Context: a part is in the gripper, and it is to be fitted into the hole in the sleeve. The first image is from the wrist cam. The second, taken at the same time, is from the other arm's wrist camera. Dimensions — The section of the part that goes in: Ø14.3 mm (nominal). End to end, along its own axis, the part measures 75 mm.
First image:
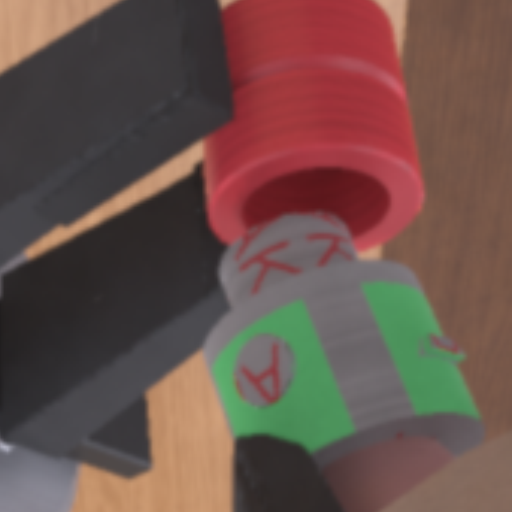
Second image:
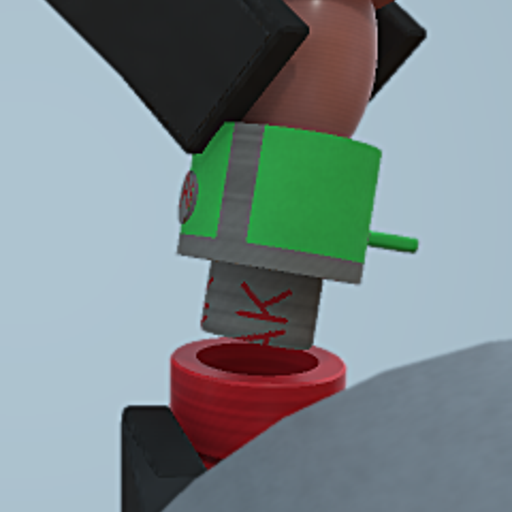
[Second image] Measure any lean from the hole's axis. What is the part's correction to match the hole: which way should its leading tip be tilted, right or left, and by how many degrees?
Right, 7 degrees
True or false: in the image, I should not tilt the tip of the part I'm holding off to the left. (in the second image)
True
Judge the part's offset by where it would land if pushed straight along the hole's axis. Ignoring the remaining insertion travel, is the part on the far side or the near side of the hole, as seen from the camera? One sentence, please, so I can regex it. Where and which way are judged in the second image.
It is on the near side.
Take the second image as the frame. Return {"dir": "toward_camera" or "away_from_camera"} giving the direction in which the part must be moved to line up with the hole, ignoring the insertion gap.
{"dir": "away_from_camera"}
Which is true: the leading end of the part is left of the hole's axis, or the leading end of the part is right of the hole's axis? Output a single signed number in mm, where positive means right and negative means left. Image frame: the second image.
-0.3
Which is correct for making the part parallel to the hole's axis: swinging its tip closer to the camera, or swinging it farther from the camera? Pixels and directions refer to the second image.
farther
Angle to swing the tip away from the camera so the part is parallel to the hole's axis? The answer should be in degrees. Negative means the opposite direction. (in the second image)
12
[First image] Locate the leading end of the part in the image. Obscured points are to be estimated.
[281, 249]
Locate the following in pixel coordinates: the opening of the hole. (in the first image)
[315, 209]
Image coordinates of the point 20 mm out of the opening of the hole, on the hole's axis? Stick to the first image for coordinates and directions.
[338, 378]
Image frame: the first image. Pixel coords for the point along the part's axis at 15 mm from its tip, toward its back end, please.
[331, 371]
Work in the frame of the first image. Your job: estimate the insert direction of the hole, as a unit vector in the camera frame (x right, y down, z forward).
[-0.03, -0.82, 0.58]
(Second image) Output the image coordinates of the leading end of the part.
[255, 339]
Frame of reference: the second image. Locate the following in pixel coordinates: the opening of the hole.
[256, 358]
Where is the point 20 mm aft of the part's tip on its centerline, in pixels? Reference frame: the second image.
[280, 186]
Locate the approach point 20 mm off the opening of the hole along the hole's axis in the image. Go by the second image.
[260, 209]
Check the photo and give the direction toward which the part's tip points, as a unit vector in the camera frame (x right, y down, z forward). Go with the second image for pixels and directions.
[-0.17, 0.99, -0.02]
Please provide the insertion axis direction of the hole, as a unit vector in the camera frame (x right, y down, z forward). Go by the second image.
[0.01, 0.99, 0.14]
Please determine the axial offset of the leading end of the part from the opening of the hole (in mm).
3.7
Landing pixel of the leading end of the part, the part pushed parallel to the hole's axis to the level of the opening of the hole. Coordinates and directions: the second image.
[254, 367]
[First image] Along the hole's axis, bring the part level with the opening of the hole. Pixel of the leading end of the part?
[278, 220]
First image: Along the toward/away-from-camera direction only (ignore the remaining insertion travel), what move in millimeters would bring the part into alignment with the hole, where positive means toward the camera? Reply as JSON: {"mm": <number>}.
{"mm": 1.3}
